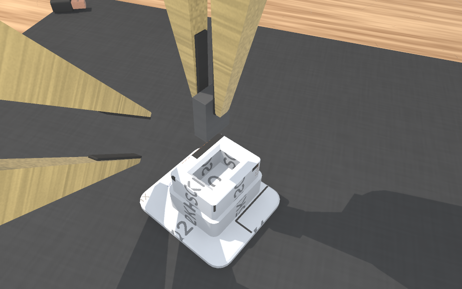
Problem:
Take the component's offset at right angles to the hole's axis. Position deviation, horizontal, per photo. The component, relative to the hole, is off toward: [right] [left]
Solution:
Left
